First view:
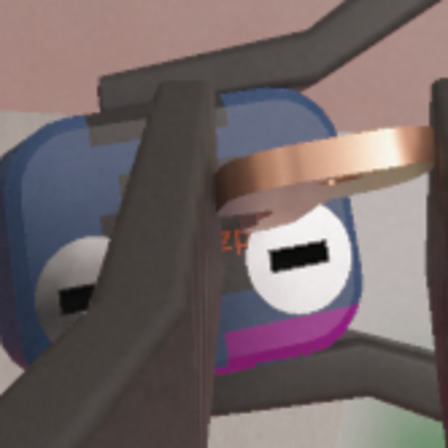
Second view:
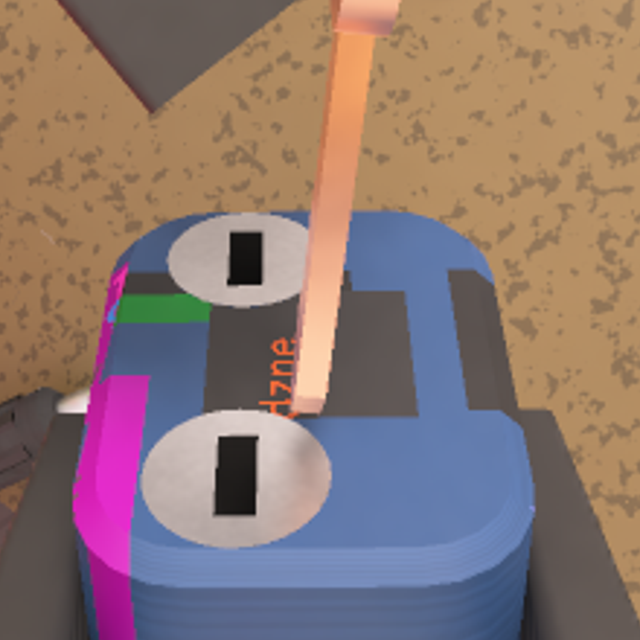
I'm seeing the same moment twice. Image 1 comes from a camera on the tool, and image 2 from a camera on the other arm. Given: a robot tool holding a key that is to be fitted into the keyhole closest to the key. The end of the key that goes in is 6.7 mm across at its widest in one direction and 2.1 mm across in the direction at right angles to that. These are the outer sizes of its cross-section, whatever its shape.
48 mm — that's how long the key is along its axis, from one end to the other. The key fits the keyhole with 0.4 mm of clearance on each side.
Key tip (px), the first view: (260, 222)
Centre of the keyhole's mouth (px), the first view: (299, 256)
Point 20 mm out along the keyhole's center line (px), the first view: (358, 256)
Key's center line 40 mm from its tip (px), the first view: (326, 170)
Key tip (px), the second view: (305, 403)
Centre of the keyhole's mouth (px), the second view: (236, 475)
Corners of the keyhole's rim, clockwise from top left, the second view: (217, 436), (258, 435), (256, 517), (212, 517)
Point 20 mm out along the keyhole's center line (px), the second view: (225, 232)
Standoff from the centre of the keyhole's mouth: 2.1 mm
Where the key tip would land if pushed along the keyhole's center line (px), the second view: (305, 426)
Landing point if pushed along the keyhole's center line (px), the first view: (255, 222)
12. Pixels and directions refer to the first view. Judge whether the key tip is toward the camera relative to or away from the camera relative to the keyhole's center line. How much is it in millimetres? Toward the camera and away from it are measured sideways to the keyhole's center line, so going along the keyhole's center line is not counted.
Toward, 5.3 mm
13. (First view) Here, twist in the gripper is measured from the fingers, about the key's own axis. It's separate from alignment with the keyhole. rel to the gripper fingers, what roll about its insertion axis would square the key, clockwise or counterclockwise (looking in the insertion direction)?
clockwise
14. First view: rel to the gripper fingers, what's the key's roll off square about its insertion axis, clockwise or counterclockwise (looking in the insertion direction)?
counterclockwise
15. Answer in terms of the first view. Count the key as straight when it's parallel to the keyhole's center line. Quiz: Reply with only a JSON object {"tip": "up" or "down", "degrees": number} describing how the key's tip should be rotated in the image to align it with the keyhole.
{"tip": "up", "degrees": 5}
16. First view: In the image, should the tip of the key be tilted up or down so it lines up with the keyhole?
up
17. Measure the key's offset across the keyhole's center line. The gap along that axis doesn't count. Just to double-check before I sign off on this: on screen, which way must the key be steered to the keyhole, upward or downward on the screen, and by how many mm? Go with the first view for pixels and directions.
Downward, 4.0 mm
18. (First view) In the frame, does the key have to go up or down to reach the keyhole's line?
It has to go down in the frame.
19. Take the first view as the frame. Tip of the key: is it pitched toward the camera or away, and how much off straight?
Away, 8°
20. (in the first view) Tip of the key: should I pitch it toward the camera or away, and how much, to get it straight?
Toward, 8°
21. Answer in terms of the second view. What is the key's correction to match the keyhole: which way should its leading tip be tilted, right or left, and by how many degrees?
Right, 7 degrees
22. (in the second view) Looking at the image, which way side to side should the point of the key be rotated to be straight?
Right
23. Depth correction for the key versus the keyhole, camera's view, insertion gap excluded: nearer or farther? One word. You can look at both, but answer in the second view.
nearer
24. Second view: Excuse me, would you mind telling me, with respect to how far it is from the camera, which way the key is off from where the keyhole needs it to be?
Too far from the camera
